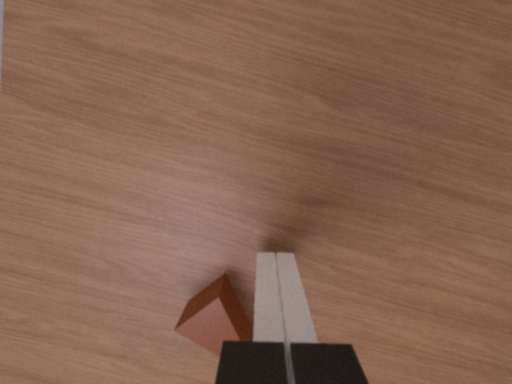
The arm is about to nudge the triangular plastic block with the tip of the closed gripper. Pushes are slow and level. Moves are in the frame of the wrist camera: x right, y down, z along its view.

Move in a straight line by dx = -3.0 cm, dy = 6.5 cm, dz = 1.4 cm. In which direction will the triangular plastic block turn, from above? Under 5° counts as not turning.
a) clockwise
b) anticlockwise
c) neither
a

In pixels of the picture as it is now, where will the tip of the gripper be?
(234, 340)

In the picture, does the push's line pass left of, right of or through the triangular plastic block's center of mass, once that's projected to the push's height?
Right of it
